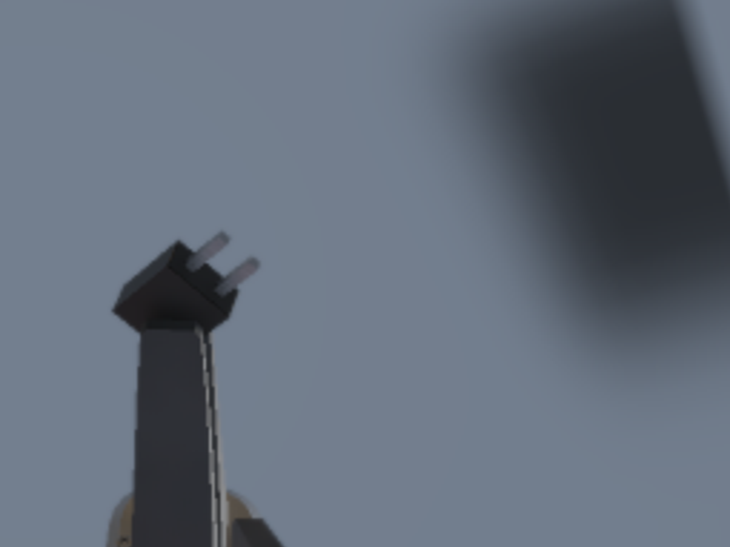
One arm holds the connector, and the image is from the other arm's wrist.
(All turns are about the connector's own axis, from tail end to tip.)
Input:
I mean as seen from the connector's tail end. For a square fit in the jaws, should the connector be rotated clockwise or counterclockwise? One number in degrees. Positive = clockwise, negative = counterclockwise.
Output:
13.0
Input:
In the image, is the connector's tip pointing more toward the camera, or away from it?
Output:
Toward
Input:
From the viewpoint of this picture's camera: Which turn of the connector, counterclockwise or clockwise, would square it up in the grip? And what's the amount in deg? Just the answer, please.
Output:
13.0 deg counterclockwise
